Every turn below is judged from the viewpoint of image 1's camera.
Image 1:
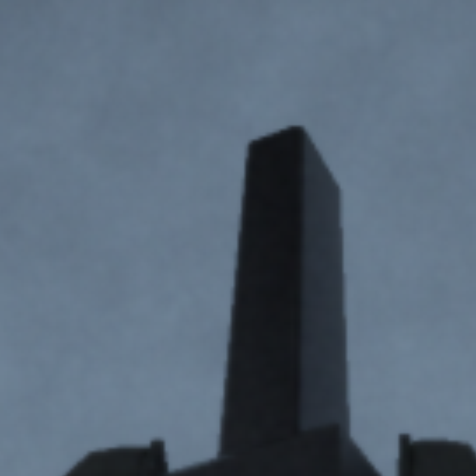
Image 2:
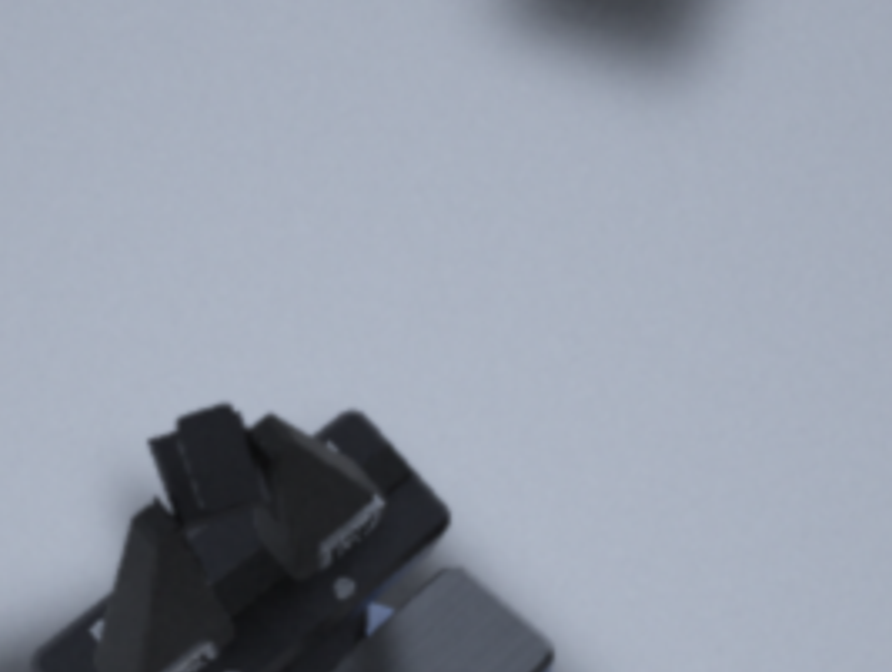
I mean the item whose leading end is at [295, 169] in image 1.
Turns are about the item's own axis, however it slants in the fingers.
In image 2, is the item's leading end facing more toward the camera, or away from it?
toward

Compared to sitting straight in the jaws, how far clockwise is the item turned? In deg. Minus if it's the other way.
-19
